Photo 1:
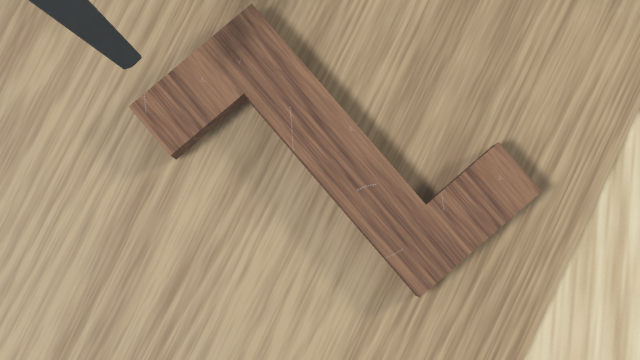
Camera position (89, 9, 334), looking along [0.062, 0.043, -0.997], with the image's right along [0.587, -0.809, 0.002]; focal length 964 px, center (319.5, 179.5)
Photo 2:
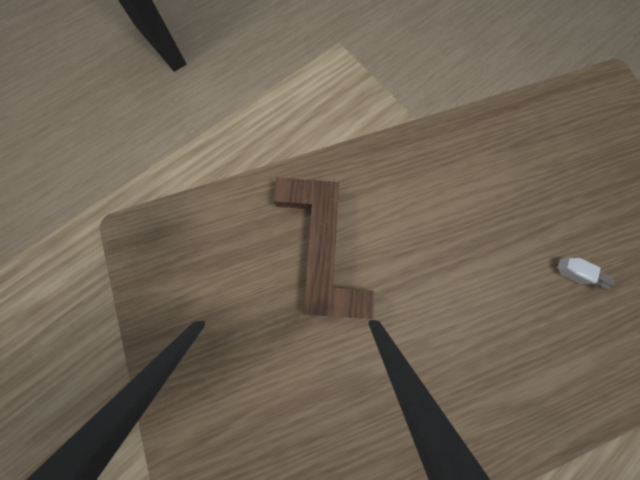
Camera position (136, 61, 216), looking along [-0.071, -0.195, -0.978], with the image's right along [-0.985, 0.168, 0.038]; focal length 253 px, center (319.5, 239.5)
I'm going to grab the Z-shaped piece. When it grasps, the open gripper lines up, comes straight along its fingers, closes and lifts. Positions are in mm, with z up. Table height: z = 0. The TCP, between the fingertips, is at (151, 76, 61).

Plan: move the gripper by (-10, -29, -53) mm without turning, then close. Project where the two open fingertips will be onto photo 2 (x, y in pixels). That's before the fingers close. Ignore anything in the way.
(241, 276) and (358, 277)

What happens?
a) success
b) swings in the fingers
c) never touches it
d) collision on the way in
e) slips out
a
